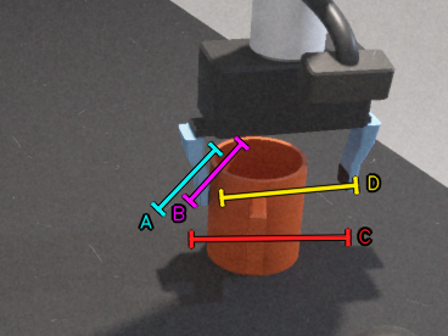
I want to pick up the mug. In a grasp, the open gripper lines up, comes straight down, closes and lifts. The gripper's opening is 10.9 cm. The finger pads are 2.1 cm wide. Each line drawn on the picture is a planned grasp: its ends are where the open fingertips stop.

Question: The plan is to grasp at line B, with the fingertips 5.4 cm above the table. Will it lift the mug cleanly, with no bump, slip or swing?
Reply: No
